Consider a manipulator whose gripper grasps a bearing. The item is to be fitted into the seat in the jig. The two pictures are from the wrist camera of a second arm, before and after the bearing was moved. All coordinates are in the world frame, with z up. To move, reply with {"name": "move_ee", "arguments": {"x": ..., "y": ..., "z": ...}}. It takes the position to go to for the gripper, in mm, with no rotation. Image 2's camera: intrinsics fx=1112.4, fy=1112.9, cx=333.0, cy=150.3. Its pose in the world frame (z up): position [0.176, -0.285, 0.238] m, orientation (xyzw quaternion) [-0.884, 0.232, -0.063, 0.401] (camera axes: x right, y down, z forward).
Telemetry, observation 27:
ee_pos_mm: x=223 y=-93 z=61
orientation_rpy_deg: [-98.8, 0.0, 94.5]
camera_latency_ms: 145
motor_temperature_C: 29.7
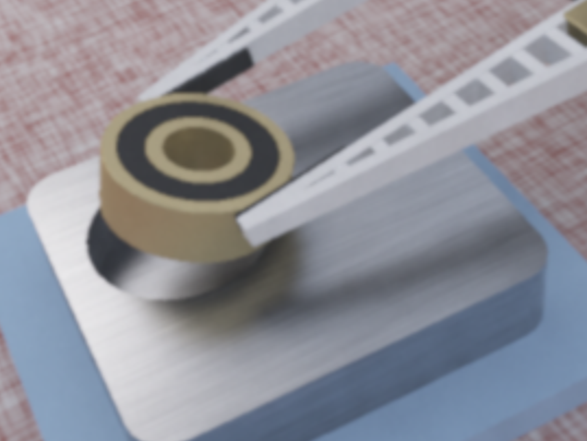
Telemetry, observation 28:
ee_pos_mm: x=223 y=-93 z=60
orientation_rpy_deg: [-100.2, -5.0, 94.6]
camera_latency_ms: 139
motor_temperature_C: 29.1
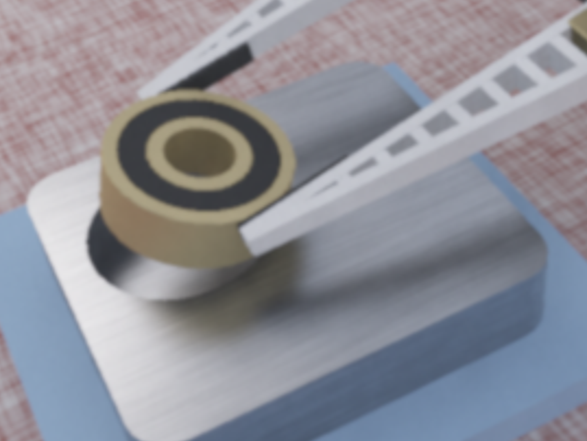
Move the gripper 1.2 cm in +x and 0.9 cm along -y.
{"name": "move_ee", "arguments": {"x": 235, "y": -102, "z": 60}}
